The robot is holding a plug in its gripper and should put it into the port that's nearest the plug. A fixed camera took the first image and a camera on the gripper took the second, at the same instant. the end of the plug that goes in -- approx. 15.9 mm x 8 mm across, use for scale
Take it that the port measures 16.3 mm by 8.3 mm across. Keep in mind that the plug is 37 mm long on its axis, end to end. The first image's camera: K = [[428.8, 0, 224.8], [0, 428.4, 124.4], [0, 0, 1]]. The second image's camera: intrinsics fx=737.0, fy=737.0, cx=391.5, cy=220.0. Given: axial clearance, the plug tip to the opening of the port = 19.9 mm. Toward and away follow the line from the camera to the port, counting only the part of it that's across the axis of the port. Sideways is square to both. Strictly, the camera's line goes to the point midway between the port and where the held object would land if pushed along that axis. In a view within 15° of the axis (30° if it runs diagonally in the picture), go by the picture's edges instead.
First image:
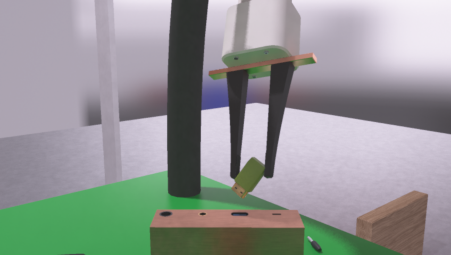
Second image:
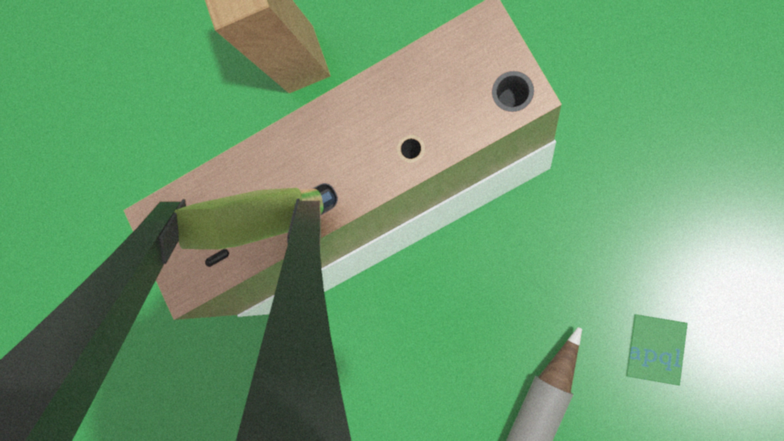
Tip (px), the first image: [237, 193]
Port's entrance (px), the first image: [239, 214]
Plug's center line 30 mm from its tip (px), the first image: [255, 168]
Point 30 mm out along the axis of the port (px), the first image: [239, 184]
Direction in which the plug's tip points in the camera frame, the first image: [-0.56, 0.81, 0.16]
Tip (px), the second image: [303, 202]
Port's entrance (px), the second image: [312, 204]
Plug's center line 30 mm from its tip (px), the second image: [220, 223]
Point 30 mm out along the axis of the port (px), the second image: [281, 191]
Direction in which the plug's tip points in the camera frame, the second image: [0.63, -0.20, 0.75]
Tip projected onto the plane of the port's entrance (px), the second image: [322, 210]
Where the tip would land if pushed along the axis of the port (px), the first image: [237, 212]
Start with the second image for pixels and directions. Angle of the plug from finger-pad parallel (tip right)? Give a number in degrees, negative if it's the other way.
40
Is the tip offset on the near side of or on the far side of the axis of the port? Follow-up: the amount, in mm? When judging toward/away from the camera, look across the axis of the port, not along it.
Near side, 4 mm
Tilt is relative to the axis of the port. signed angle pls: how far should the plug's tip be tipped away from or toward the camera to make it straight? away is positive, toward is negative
+23°
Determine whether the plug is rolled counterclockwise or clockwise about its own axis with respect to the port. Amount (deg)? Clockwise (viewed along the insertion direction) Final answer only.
Clockwise, 27°
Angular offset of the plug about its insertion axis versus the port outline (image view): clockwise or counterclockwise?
clockwise
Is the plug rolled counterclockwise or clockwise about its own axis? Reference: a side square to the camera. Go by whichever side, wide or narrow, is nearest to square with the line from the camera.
Clockwise
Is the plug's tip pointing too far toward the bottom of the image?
No
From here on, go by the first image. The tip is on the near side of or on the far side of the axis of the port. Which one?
Far side
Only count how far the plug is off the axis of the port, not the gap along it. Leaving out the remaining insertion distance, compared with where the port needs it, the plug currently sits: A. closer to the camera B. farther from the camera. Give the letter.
B
